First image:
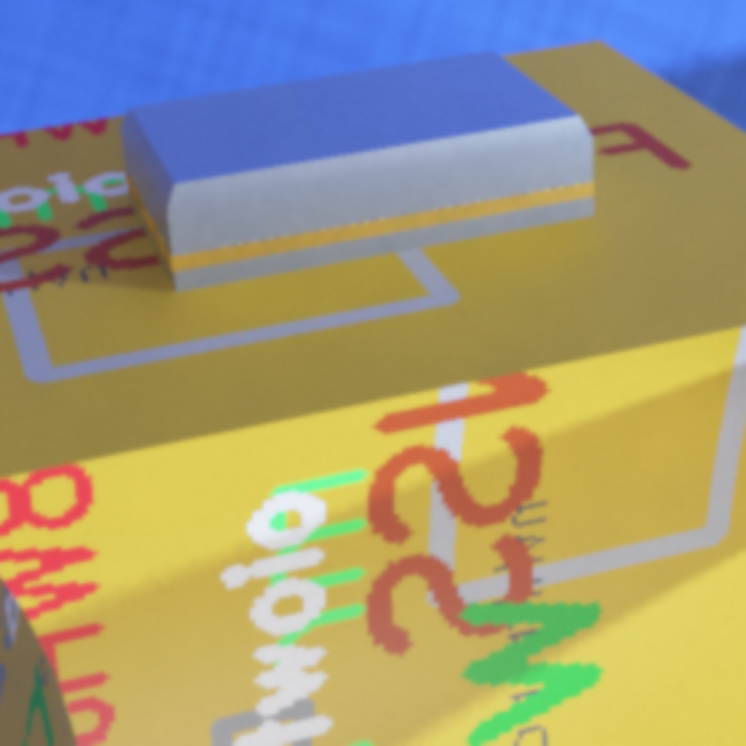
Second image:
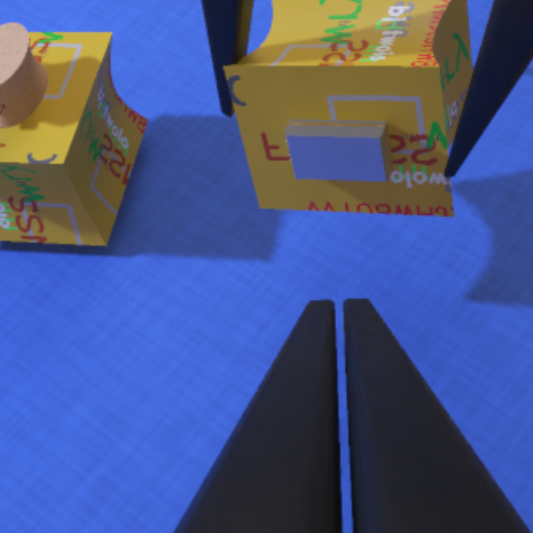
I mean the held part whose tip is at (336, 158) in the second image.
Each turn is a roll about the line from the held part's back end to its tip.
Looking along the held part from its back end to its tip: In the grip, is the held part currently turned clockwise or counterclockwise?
Clockwise
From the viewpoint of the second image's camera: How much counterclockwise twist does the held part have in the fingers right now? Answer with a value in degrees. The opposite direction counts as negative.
17
